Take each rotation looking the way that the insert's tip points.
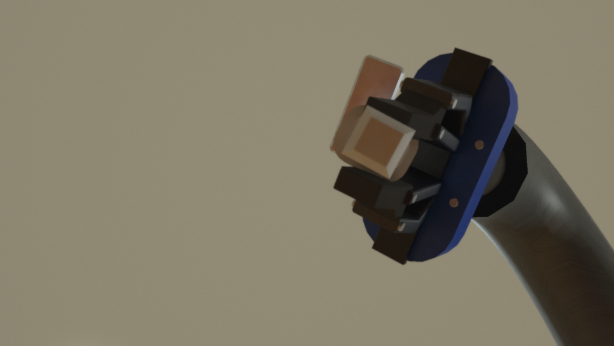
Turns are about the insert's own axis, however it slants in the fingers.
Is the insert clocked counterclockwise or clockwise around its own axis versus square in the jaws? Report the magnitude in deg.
7° counterclockwise

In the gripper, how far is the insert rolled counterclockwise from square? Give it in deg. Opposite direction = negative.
7
